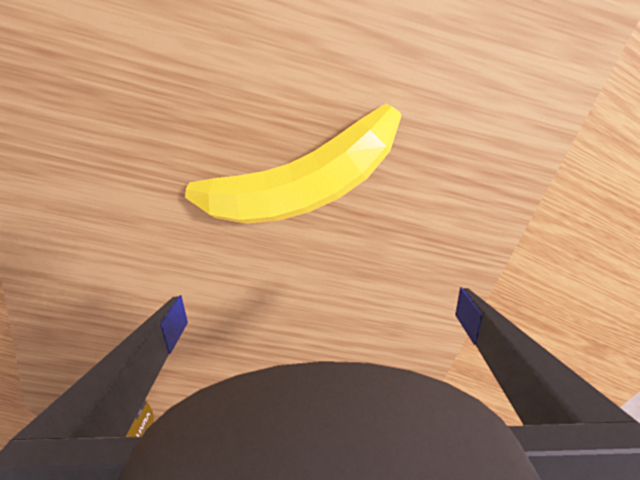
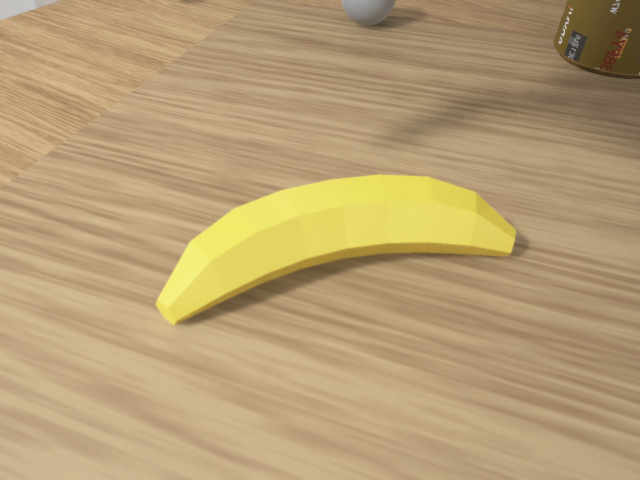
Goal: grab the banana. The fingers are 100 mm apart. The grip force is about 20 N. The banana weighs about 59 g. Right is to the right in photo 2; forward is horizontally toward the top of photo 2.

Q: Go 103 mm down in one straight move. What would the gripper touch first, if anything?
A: The banana
